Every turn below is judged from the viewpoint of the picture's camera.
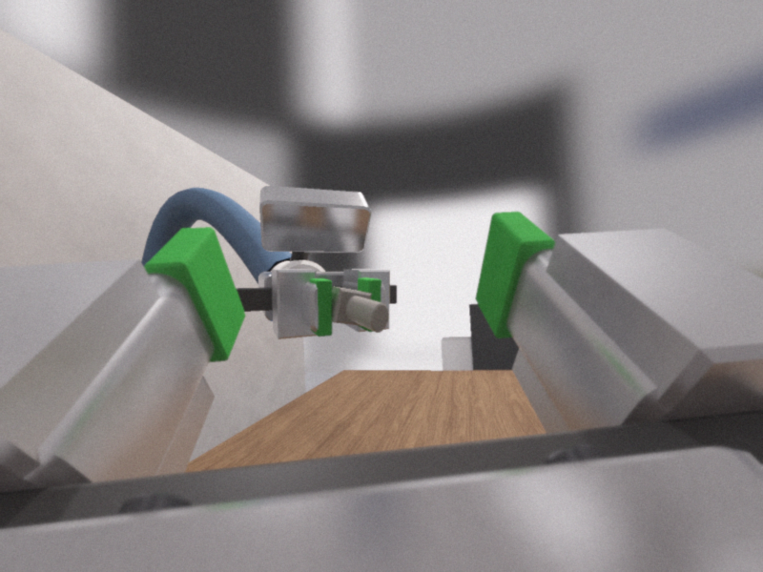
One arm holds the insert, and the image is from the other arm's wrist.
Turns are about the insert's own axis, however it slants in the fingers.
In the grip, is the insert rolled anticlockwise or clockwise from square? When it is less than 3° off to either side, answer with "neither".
clockwise

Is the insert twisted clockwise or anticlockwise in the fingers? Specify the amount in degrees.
10.9° clockwise
